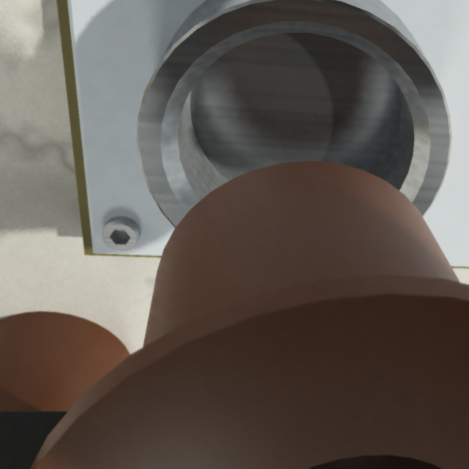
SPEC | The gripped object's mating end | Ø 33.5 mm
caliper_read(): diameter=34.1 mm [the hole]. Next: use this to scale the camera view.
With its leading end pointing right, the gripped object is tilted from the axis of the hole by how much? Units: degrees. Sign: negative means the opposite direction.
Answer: -5
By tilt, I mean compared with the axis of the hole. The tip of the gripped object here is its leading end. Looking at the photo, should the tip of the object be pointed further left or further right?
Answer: It should be pointed further right.
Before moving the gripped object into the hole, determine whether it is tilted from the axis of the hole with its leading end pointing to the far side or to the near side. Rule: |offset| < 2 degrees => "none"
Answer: Far side
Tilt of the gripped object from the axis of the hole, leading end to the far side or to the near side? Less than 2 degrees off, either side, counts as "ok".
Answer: Far side
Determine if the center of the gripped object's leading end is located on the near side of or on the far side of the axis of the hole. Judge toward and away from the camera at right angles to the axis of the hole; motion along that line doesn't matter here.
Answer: Far side
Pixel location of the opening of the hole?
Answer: (299, 154)
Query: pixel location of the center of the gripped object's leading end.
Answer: (303, 290)
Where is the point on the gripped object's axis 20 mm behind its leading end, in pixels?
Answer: (325, 416)
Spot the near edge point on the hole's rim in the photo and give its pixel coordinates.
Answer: (295, 36)
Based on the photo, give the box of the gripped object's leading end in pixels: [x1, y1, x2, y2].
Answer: [156, 161, 438, 397]
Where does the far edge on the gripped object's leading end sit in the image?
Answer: (307, 396)
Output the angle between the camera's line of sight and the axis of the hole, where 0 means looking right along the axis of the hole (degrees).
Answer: 27 degrees
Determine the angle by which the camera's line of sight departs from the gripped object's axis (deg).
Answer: 35 degrees
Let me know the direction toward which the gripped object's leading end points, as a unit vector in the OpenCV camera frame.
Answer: [-0.20, -0.42, 0.88]
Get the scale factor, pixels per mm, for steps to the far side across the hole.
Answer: 6.3
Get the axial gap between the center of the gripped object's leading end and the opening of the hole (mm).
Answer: 21 mm
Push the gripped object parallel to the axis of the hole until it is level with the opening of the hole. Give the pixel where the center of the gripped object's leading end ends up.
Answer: (300, 198)
